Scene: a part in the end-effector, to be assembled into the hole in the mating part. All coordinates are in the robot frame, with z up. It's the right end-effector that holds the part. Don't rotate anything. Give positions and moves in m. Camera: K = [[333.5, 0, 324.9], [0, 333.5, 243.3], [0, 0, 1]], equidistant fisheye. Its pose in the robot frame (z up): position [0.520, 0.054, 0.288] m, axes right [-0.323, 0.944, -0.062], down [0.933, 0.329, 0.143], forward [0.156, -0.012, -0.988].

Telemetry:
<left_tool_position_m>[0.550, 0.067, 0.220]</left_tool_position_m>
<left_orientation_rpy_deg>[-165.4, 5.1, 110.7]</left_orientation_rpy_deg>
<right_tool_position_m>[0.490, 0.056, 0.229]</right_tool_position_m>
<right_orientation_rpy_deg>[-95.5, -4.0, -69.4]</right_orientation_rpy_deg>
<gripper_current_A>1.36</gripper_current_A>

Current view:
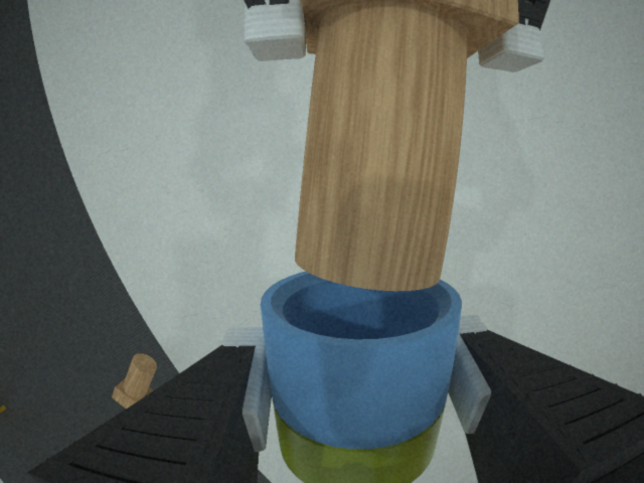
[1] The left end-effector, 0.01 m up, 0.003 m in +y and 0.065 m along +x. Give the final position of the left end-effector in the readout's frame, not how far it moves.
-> [0.615, 0.070, 0.230]
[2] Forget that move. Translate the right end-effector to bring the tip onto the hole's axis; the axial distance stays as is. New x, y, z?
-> [0.491, 0.055, 0.234]
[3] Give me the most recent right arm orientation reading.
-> [-95.5, -4.0, -69.4]
